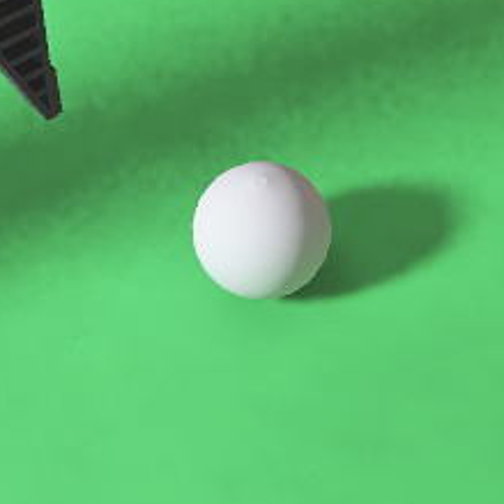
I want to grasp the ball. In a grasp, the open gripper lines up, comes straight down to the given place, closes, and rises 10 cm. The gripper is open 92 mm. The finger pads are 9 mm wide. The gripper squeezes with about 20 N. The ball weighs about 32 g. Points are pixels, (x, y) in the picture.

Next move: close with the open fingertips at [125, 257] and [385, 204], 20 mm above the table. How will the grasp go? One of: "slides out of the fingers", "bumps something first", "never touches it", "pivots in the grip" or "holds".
holds
